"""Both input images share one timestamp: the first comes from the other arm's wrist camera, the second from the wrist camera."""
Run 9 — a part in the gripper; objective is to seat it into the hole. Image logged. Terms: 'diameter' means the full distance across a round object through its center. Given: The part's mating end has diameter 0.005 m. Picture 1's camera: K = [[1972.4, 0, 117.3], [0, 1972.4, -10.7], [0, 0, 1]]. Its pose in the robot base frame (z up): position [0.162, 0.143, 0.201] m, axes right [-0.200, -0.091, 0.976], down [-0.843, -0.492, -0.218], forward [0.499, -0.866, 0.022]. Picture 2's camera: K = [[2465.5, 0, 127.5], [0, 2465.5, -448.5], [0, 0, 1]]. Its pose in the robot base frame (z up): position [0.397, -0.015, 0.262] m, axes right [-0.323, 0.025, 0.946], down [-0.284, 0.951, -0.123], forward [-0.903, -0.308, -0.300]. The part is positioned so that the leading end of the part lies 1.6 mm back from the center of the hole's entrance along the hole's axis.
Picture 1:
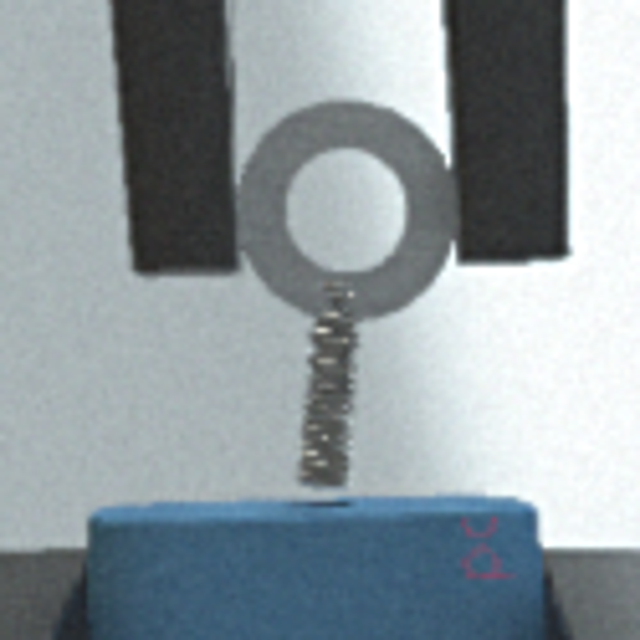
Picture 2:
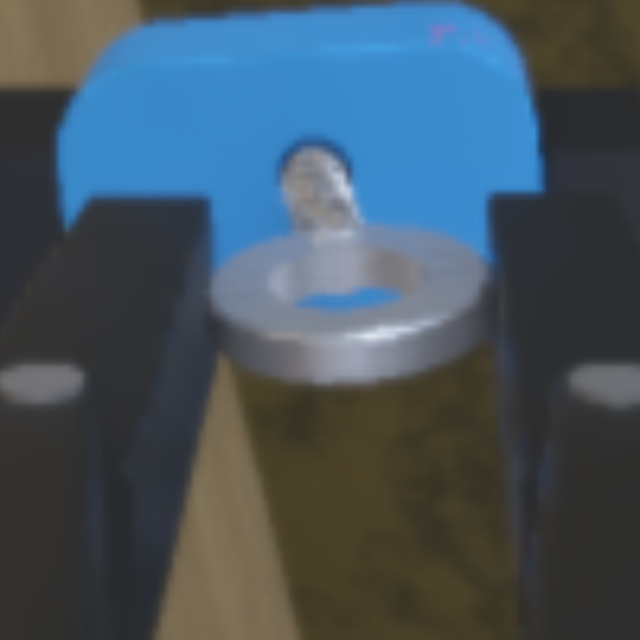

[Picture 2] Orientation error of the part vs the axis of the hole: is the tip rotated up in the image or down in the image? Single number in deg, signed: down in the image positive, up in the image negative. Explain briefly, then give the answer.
Tip at [313, 178]
30 mm back along its center line: [360, 336]
If it were straight, that would be at [295, 300]
The difference has a component of 35.3 px down in the image
At about 15.34 px/mm, that's 35.3 / 15.34 = 2.3 mm
Its rear end leans asin(2.3 / 30) = 4° that way, so its tip points up in the image
Answer: -4
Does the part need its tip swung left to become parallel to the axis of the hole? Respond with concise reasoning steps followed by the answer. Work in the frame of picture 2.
Tip at [313, 178]
30 mm back along its center line: [360, 336]
If it were straight, that would be at [295, 300]
The difference has a component of 64.9 px right
At about 15.45 px/mm, that's 64.9 / 15.45 = 4.2 mm
Its rear end leans asin(4.2 / 30) = 8° that way, so its tip points left
Answer: no
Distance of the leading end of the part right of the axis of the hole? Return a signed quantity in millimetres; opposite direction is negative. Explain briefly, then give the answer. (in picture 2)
Tip at [313, 178], hole at [314, 173]
Gap along the axis ≈ 1.6 mm
Pushed straight in, it lands at [313, 173]
Its miss has a component of 1.0 px left
Scale that way ≈ 12.9 px/mm
Offset = 1.0 / 12.9 = 0.1 mm
Answer: -0.1
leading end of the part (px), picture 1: [322, 485]
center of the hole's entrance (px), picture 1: [324, 504]
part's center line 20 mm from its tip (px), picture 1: [342, 252]
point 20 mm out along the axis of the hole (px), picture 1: [312, 270]
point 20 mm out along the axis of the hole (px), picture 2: [304, 249]
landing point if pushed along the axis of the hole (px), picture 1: [323, 504]
